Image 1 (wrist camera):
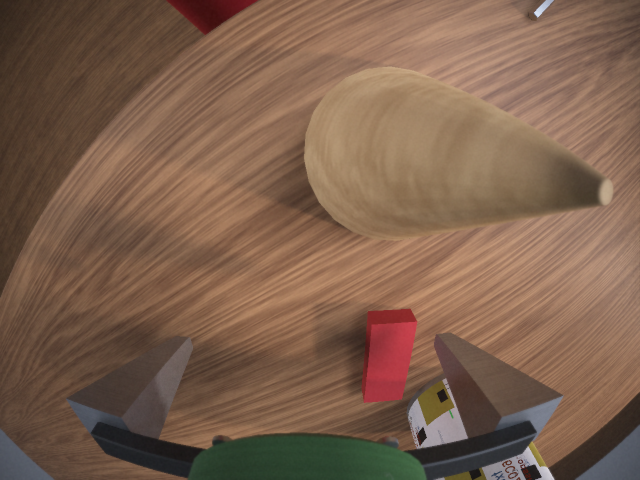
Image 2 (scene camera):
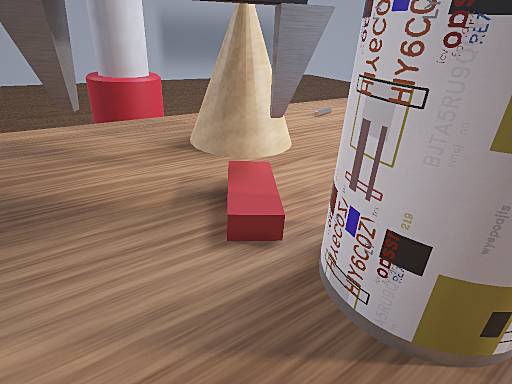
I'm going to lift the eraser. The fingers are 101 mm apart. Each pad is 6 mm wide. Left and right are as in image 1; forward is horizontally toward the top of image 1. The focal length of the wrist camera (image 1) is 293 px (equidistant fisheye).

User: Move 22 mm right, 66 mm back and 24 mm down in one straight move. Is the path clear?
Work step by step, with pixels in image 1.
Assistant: Path of the gripper's tip: [311, 346] to [351, 405]
Height above the table: 36 mm to 12 mm
After 50 mm, a finger hits the can at [502, 459].
Answer: No.

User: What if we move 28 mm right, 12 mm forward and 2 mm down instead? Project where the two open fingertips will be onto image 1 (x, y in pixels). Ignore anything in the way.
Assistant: [252, 319] and [494, 306]

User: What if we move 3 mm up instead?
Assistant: [189, 346] and [436, 343]
